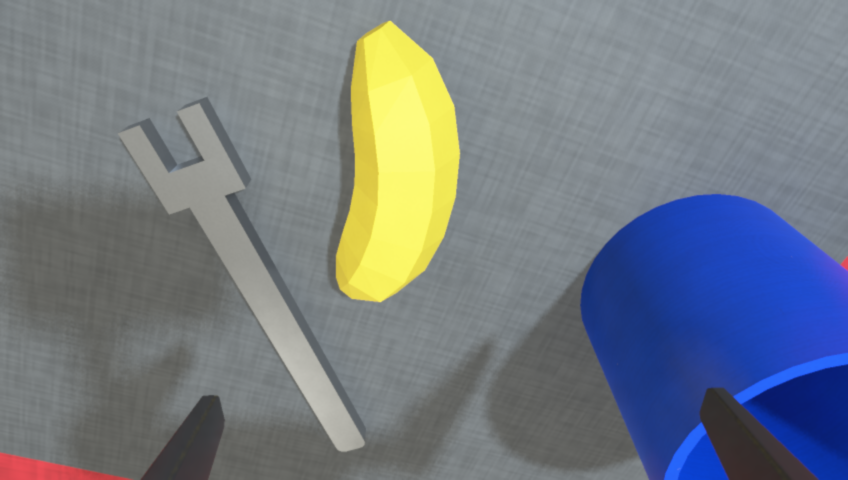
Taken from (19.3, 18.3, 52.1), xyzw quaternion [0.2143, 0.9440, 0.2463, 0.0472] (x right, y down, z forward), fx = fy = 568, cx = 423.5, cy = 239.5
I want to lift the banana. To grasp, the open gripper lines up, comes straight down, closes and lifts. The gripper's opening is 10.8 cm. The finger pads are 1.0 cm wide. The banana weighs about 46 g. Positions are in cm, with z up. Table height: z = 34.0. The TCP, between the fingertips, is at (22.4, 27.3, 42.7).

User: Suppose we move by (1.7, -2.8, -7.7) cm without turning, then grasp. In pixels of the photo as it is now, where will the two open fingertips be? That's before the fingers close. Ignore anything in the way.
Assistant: (196, 192) and (527, 189)

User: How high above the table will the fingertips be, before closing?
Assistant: 1.1 cm

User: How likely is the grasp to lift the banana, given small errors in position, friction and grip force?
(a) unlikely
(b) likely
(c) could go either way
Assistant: b
